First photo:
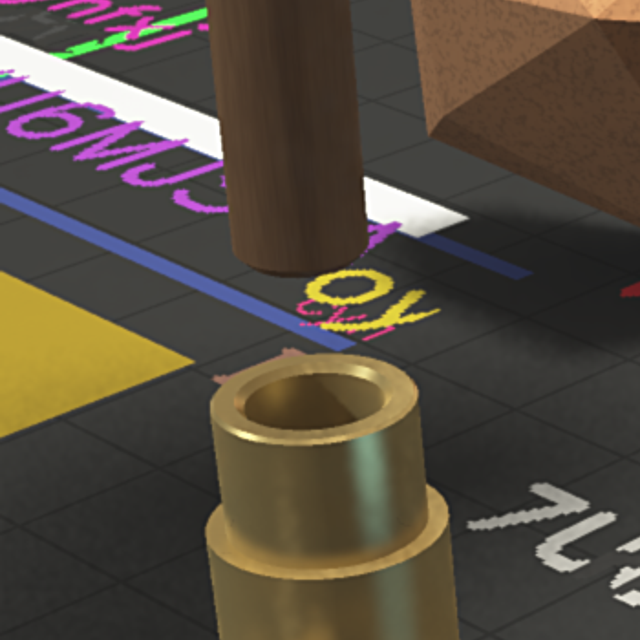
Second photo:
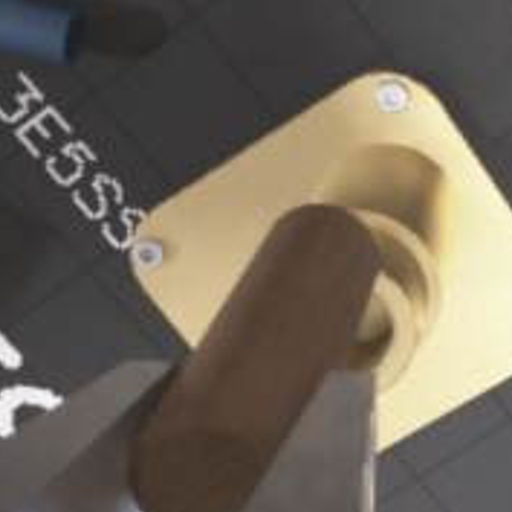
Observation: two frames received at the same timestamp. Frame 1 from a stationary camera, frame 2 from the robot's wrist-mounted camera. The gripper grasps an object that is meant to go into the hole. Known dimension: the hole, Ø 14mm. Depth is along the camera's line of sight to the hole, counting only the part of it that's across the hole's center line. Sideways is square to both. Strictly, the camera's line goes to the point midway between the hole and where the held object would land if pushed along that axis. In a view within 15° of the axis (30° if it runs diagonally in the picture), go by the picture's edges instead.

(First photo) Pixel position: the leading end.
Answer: x=302, y=255

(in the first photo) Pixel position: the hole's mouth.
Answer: x=314, y=395

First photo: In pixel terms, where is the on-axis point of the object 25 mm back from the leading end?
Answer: x=279, y=19

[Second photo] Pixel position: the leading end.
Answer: x=323, y=255

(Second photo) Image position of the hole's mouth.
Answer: x=339, y=332

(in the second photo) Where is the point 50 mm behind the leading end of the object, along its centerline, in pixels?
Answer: x=220, y=470

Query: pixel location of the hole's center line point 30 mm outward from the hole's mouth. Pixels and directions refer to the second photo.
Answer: x=291, y=443

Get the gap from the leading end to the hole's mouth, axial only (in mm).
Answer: 9.1 mm

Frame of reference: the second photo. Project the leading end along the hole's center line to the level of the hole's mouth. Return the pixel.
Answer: x=336, y=230

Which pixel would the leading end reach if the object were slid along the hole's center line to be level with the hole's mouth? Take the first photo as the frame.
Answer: x=311, y=337

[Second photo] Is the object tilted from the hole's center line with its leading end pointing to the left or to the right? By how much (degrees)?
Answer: left, 1°

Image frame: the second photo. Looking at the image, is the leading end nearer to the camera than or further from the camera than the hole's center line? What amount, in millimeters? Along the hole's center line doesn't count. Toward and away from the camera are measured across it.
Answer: nearer, 12.9 mm

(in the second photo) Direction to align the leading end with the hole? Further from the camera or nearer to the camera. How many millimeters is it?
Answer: further, 12.9 mm

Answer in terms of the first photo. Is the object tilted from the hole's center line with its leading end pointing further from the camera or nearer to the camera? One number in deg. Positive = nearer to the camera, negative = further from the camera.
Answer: -1
